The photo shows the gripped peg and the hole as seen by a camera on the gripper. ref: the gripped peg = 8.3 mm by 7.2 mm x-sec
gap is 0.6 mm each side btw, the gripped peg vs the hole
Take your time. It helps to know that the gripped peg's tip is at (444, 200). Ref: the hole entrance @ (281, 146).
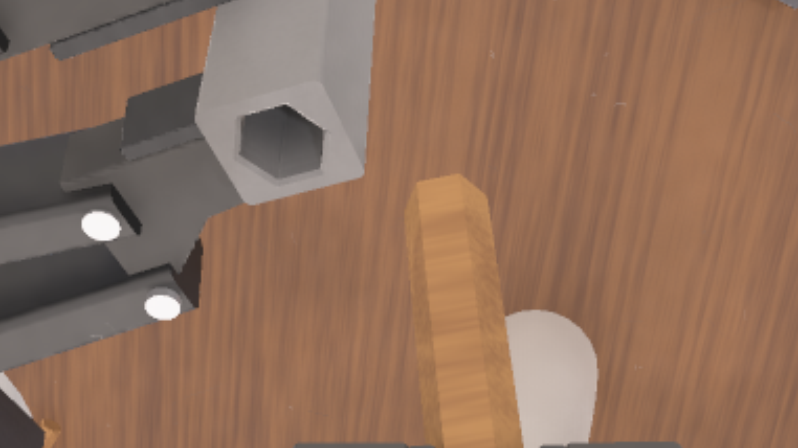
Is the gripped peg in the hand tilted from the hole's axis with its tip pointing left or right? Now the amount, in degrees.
Left, 6°

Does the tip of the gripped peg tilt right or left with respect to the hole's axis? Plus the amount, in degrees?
Left, 6°

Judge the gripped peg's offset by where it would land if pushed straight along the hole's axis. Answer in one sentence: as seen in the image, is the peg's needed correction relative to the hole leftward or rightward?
Its needed correction is leftward.

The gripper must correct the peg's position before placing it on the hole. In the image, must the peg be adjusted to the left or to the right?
To the left

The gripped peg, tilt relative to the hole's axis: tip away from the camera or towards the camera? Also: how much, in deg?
Towards, 4°

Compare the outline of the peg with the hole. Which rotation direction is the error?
Clockwise

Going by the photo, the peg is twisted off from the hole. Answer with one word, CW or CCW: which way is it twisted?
CW
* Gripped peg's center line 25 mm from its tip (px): (469, 410)
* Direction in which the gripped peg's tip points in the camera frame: [-0.10, -0.85, 0.52]
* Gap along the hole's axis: 0.82 cm
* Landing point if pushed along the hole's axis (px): (444, 146)
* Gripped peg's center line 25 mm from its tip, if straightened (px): (444, 398)
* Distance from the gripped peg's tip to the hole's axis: 1.66 cm
